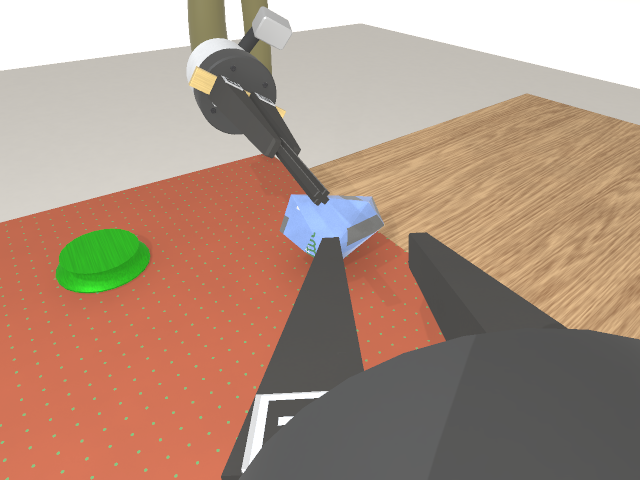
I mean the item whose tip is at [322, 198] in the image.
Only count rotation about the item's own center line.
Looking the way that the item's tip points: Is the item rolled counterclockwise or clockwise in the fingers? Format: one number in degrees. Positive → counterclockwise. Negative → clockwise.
14

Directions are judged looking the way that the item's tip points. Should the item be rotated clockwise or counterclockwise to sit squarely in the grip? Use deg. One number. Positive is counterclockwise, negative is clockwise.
-14

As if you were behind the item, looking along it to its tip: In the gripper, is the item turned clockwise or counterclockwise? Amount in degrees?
14 degrees counterclockwise
